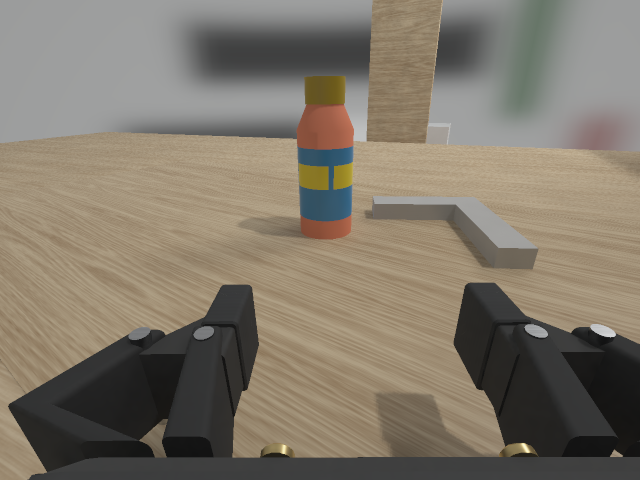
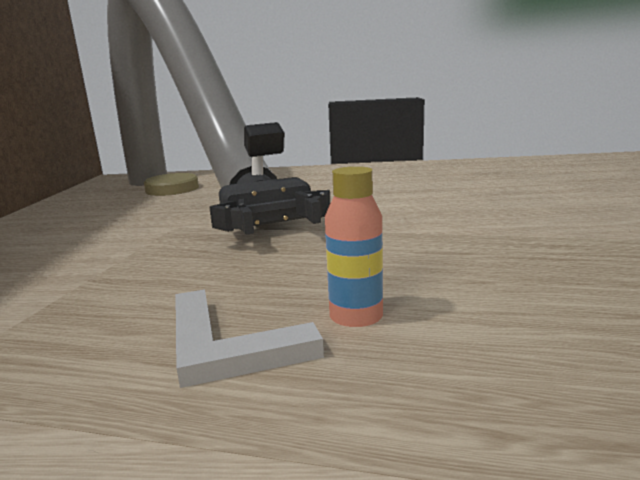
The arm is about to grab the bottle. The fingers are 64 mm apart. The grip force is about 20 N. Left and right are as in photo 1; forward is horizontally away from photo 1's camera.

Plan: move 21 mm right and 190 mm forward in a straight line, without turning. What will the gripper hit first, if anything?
The bottle
